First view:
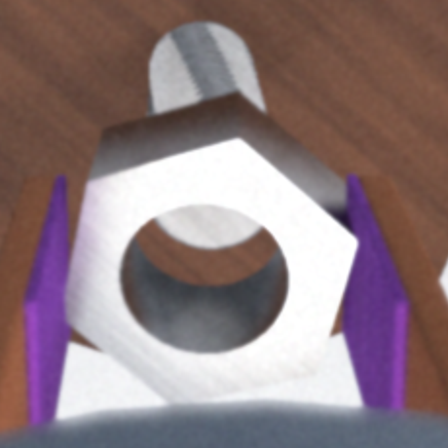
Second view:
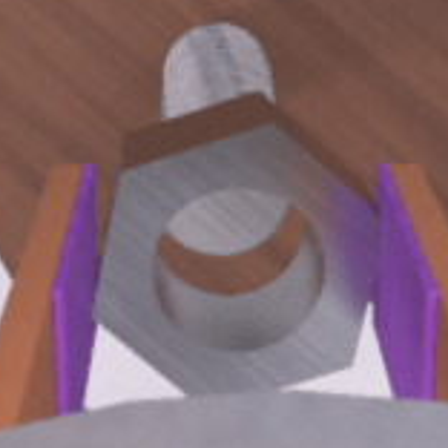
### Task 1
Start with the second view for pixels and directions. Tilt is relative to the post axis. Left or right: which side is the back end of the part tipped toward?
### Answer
Right

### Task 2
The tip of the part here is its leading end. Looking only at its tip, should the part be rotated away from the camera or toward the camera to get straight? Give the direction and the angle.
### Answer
Toward the camera, 3°

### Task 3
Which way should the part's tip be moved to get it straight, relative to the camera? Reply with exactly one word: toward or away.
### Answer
toward

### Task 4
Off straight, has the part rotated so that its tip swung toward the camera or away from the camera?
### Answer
Away from the camera

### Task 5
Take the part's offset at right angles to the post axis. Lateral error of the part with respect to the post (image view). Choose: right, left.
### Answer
Right
